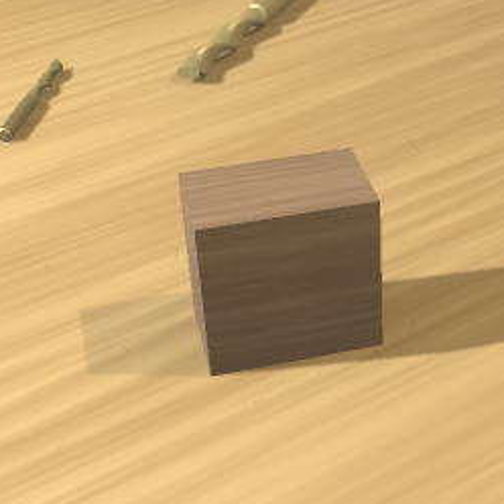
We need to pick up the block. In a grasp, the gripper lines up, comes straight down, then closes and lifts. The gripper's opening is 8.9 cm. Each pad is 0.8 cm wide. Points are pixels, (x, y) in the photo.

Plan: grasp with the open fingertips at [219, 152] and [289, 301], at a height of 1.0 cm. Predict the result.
A finger hits the block on the way in.
